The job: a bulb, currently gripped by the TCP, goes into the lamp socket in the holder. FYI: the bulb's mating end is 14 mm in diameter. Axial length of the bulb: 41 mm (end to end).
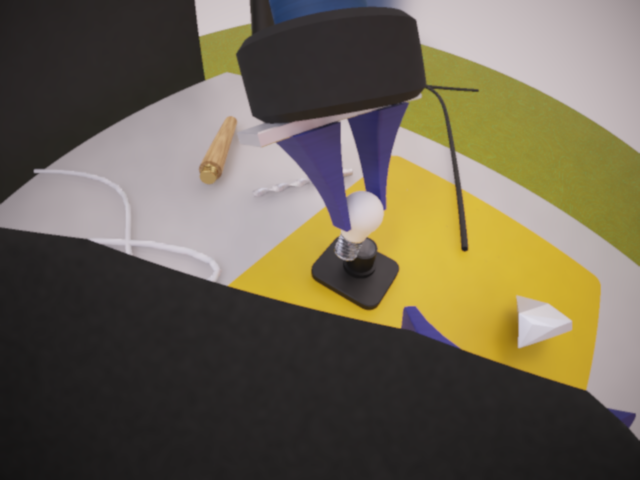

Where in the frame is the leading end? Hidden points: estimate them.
x=345, y=253
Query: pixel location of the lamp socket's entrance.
x=363, y=247
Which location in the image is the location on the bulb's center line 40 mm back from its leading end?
x=368, y=195
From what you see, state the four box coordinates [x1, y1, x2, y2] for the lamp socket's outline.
[351, 238, 375, 256]
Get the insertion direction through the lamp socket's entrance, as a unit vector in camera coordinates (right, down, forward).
[-0.03, 0.65, 0.76]
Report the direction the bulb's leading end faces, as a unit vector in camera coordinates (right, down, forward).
[-0.27, 0.79, 0.56]
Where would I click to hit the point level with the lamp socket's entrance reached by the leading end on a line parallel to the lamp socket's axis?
x=344, y=257
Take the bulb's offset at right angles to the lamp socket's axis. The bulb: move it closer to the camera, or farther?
Farther
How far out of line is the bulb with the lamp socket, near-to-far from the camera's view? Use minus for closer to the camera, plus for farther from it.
-11 mm
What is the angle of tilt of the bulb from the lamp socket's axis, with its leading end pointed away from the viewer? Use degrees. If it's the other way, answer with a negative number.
-17
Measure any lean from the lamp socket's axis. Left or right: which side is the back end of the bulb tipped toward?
Right
